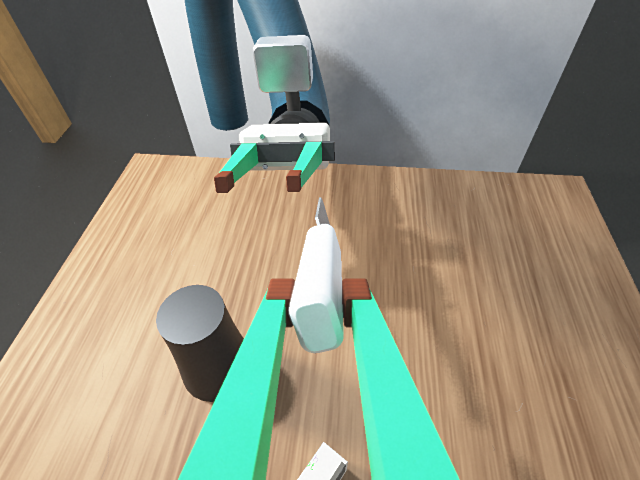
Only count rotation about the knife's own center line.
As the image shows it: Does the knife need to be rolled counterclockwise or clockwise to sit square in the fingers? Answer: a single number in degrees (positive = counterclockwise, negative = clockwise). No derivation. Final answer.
-16
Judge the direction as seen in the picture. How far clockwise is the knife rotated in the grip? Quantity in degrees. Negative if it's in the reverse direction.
-16
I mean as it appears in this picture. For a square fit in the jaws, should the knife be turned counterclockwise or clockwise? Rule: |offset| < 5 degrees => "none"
Clockwise
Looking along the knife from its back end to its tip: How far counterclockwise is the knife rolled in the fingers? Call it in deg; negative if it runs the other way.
16
